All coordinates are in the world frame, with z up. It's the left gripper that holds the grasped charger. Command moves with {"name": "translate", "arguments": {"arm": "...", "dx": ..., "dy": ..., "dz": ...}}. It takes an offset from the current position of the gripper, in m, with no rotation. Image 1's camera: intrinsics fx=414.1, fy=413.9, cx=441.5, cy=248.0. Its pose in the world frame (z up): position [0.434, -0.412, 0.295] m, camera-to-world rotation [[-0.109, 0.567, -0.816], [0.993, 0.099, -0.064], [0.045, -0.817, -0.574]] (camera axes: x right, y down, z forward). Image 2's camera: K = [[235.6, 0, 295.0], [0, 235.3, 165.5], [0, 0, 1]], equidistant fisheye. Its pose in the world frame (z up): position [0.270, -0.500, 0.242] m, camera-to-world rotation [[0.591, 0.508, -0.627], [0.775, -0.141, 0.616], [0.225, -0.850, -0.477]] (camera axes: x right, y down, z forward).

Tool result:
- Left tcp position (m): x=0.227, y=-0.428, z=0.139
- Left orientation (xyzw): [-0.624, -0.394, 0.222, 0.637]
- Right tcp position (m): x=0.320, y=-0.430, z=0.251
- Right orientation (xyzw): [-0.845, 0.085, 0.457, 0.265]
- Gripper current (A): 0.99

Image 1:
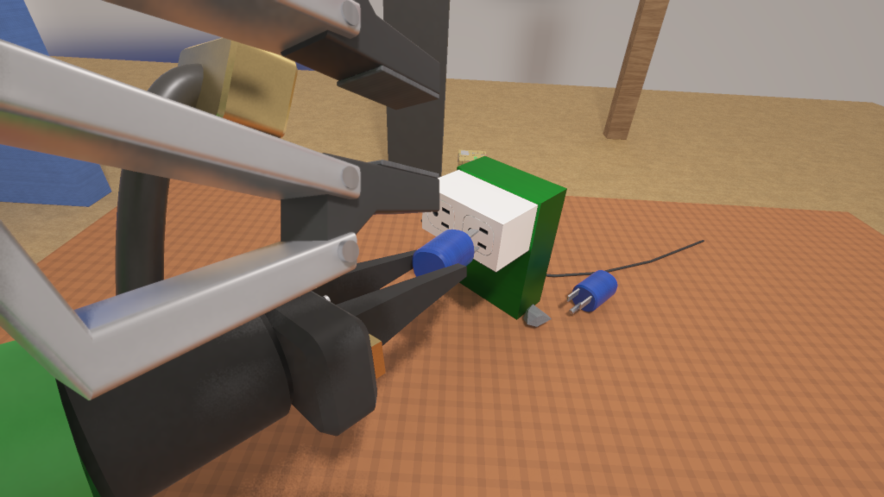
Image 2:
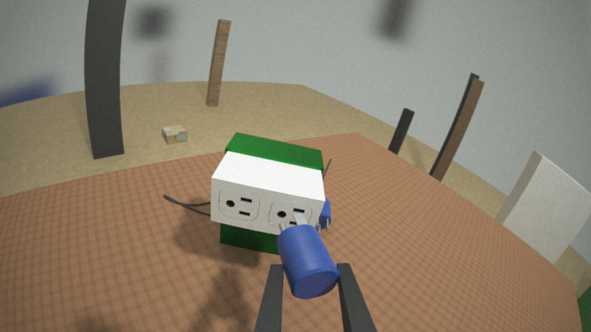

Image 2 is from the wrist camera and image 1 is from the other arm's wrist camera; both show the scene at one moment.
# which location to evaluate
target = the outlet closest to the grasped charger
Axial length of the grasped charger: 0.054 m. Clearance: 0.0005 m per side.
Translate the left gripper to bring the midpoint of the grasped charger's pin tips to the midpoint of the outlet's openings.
{"name": "translate", "arguments": {"arm": "left", "dx": -0.008, "dy": 0.006, "dz": -0.002}}
